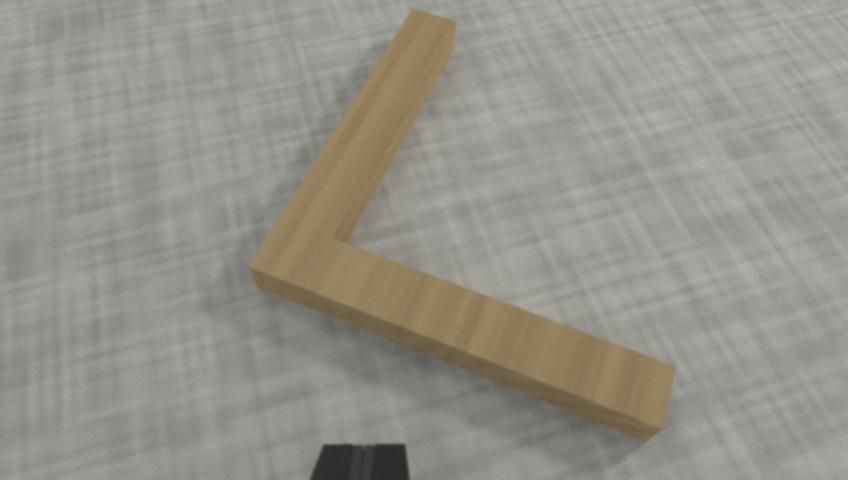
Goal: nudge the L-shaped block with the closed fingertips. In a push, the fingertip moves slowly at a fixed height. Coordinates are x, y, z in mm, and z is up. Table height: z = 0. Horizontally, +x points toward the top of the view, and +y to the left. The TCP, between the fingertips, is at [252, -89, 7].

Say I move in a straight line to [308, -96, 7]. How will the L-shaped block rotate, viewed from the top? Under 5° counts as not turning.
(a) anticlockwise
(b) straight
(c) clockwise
b
